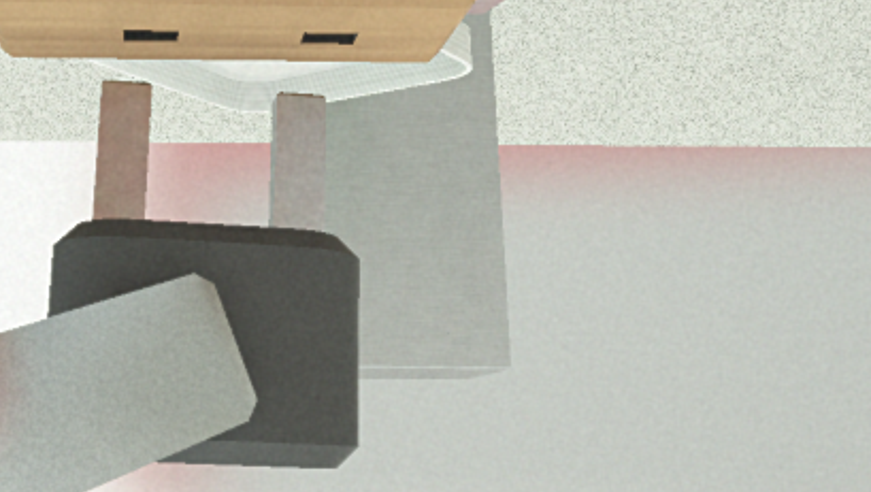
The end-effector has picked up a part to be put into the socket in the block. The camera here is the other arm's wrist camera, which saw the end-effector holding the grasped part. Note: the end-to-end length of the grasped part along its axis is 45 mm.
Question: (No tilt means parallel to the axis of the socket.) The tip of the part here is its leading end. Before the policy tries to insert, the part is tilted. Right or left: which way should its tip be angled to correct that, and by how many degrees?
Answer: Left, 2.3 degrees
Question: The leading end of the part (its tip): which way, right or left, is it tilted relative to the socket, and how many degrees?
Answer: Right, 2.3°
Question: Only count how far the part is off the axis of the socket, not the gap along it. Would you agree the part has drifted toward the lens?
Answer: No
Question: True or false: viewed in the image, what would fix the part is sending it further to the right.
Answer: True
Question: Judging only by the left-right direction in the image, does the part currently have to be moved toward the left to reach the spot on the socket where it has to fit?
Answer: No
